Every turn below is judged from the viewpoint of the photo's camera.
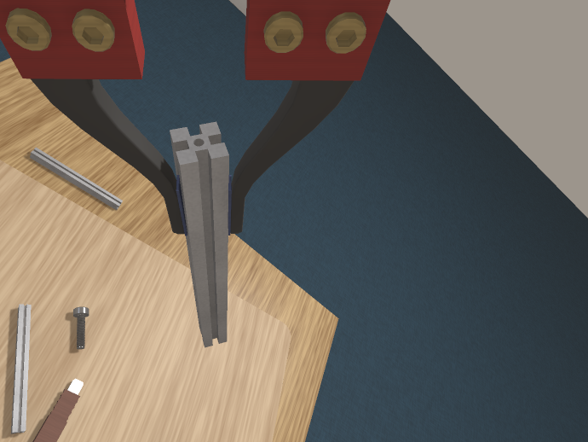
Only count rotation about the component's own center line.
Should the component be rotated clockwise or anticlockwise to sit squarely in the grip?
clockwise
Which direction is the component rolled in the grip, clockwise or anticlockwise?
anticlockwise
